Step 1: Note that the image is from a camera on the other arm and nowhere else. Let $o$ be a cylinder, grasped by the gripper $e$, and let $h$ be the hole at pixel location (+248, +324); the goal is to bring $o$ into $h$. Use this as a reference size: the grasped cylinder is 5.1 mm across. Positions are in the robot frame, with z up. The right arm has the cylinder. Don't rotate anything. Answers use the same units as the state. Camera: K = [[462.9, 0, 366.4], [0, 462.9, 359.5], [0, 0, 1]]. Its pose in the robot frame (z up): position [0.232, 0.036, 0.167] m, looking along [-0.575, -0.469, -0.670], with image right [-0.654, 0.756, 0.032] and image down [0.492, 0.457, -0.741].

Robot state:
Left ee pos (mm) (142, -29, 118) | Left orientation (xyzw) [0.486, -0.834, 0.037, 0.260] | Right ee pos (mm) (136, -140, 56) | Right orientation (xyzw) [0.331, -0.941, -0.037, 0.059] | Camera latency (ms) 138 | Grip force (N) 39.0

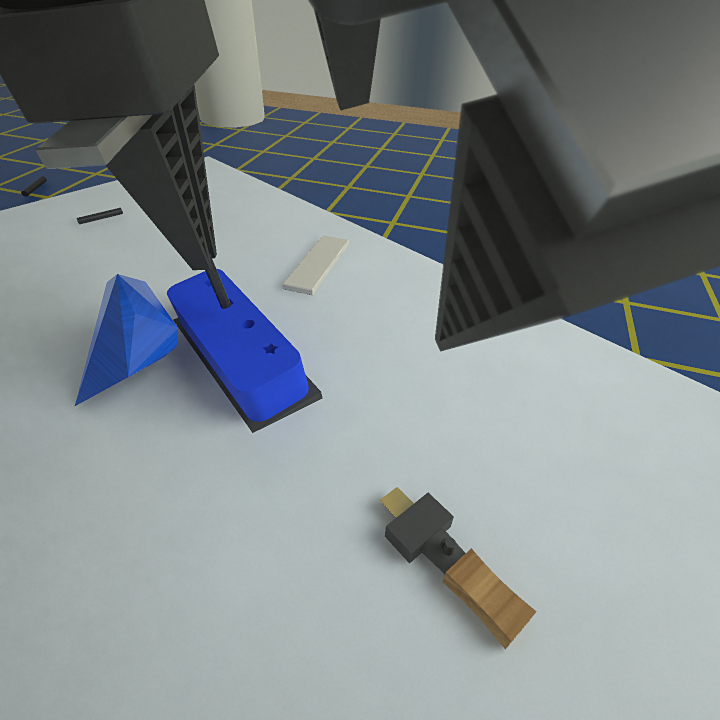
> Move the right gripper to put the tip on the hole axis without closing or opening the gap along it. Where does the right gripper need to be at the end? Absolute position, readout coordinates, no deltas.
(134, -128, 57)
